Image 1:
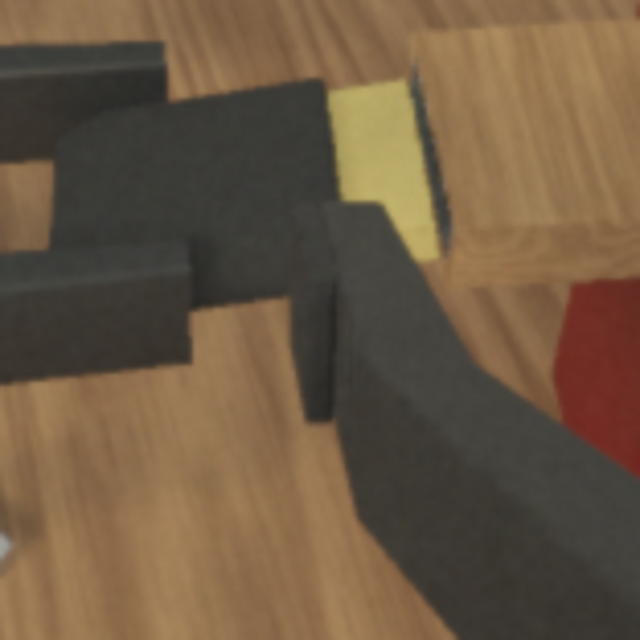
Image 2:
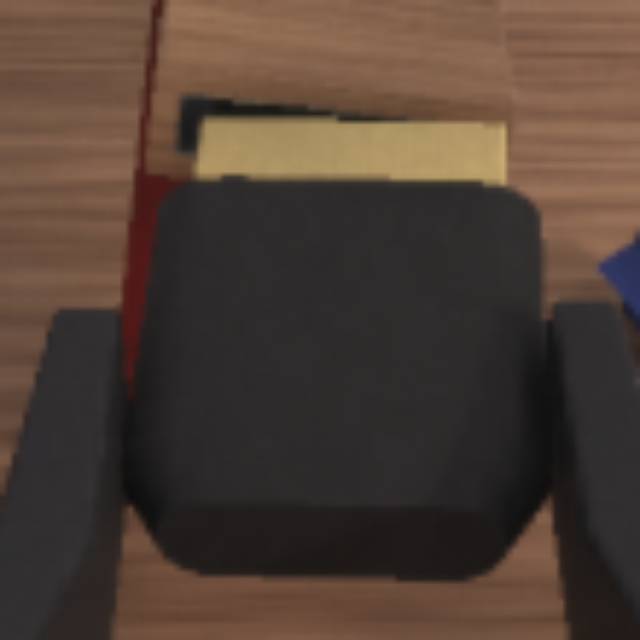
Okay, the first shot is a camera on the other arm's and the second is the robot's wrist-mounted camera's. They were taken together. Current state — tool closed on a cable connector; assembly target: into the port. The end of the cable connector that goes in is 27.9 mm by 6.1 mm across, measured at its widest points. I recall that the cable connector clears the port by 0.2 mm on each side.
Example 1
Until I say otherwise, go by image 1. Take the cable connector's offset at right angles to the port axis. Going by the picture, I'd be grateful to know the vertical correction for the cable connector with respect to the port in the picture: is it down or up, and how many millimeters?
Up, 1.0 mm
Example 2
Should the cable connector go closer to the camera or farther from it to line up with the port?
Farther
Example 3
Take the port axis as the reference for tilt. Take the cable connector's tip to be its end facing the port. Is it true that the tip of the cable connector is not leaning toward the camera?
No
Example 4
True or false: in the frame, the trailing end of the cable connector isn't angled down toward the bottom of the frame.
False
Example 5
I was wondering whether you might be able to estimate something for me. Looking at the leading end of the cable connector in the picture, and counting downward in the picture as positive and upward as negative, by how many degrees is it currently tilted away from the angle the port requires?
-5°
